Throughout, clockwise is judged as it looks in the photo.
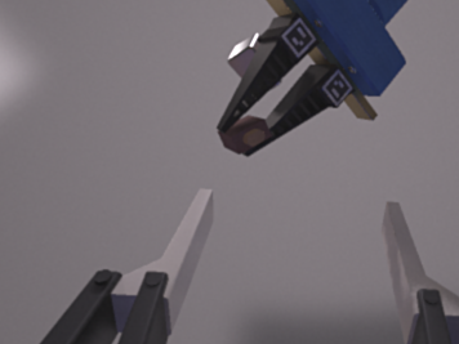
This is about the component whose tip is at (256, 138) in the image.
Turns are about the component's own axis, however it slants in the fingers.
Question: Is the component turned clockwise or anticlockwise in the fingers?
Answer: clockwise
